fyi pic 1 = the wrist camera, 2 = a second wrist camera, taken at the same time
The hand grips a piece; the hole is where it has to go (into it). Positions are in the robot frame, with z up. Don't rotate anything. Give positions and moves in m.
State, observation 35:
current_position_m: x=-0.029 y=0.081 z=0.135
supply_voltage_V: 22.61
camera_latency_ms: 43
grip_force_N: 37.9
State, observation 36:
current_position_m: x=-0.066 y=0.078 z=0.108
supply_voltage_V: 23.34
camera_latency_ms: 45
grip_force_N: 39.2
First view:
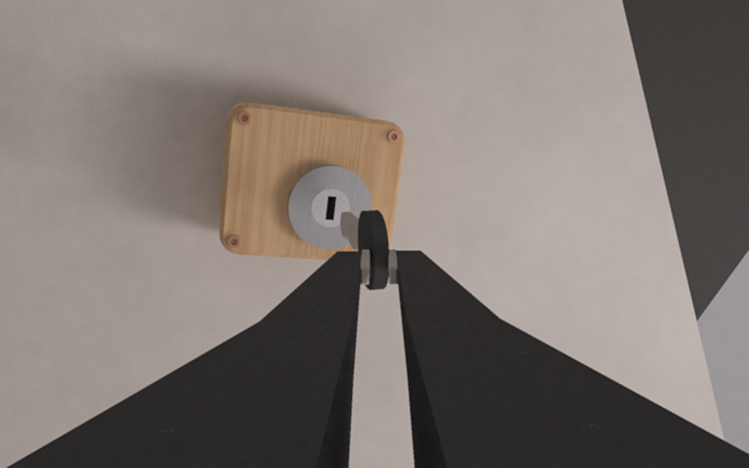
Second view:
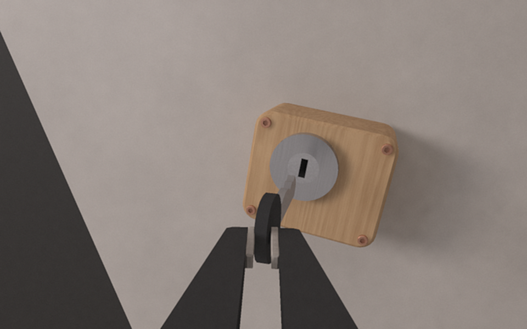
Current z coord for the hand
0.108 m

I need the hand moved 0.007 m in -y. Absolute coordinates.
x=-0.066 y=0.071 z=0.108

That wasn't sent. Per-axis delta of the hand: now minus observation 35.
x=-0.037 y=-0.003 z=-0.027
